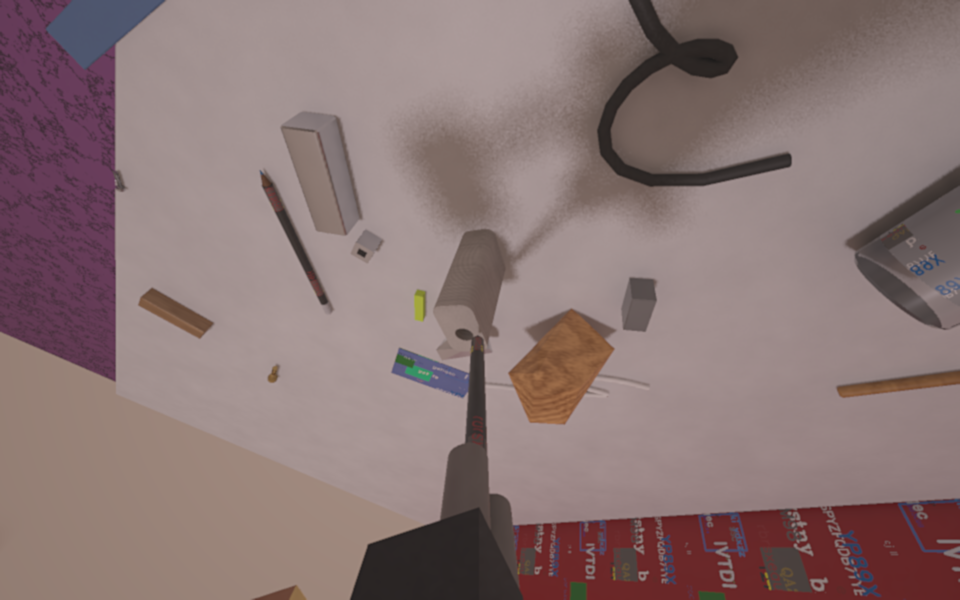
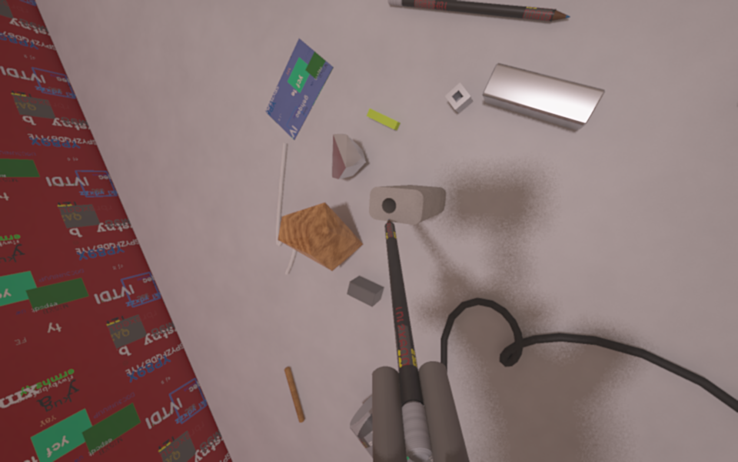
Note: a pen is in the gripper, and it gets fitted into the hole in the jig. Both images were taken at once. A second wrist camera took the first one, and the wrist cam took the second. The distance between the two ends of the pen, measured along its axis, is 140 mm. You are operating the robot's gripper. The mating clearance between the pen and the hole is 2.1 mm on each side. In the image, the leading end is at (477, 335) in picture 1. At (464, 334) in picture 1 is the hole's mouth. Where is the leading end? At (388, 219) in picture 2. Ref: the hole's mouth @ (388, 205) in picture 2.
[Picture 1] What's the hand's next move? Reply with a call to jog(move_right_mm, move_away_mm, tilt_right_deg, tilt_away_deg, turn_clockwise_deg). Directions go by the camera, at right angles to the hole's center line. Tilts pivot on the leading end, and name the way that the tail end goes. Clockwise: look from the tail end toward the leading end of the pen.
jog(-7.6, 5.6, -4, 33, 0)
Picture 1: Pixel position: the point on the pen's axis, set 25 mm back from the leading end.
(477, 352)
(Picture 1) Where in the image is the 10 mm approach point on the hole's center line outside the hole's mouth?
(460, 348)
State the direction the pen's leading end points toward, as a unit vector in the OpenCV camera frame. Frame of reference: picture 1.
[0.00, -0.25, 0.97]
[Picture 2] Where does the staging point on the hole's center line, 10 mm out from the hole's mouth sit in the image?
(383, 206)
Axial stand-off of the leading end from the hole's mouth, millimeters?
2 mm
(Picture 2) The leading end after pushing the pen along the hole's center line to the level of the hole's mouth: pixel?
(389, 218)
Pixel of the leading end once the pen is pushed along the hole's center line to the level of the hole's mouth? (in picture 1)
(478, 332)
